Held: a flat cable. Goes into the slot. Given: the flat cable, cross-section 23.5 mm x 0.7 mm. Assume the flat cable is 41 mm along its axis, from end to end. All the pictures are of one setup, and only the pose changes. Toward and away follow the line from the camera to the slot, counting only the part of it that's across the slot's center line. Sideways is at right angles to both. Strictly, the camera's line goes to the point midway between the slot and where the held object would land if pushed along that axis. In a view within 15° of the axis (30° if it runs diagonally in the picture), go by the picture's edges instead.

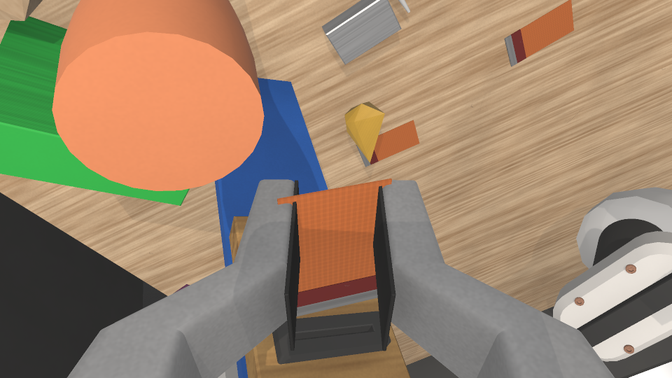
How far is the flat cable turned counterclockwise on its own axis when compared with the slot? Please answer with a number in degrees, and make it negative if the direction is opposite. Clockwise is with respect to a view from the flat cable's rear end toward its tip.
0
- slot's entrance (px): (334, 331)
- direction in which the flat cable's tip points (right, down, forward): [0.00, 0.74, 0.67]
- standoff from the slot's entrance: 15 mm

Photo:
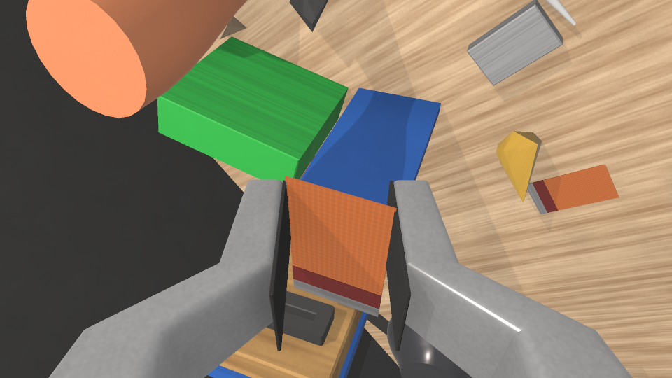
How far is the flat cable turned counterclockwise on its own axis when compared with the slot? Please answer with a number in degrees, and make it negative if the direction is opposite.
-1
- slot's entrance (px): (274, 303)
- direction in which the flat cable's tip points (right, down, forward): [-0.01, 0.70, 0.72]
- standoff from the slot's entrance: 10 mm

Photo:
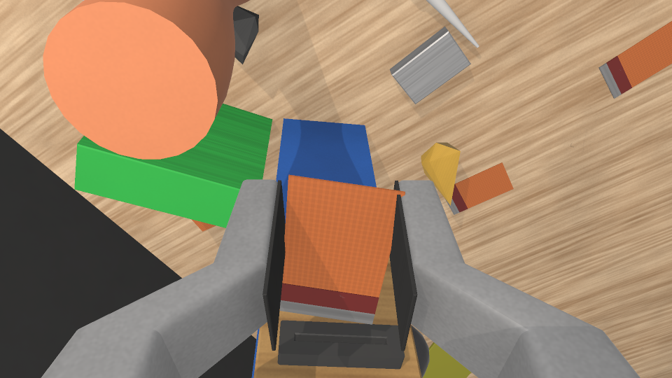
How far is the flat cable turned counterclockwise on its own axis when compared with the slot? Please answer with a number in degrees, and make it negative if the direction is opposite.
-7
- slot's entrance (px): (341, 338)
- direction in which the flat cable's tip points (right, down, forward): [-0.11, 0.81, 0.58]
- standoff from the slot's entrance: 10 mm
